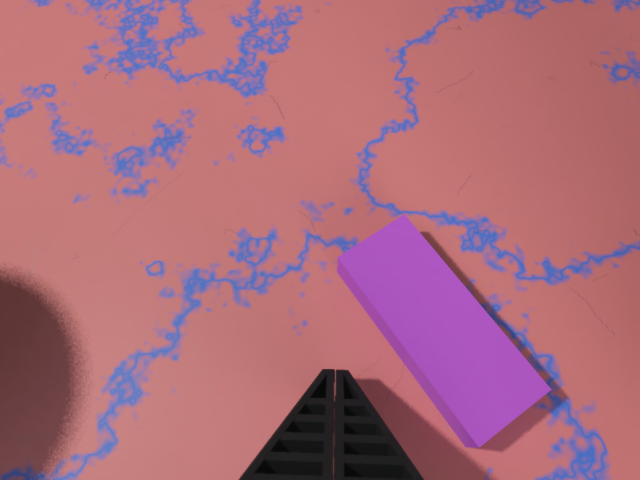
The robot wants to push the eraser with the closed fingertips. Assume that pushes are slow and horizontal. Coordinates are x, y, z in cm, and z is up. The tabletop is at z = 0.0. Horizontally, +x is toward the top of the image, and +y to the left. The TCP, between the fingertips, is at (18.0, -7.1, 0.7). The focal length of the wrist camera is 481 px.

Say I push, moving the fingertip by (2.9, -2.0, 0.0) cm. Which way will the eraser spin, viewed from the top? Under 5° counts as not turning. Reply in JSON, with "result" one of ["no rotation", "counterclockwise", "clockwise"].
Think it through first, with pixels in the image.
The push goes from (334, 390) to (403, 286).
In the image, it goes mostly up.
The center of mass is at (433, 325).
The push's line passes left of the center of mass.
Pushing up, left of the center of mass, turns it clockwise.
Answer: {"result": "clockwise"}

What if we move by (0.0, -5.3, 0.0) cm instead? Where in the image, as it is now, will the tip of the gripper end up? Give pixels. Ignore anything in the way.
(533, 390)
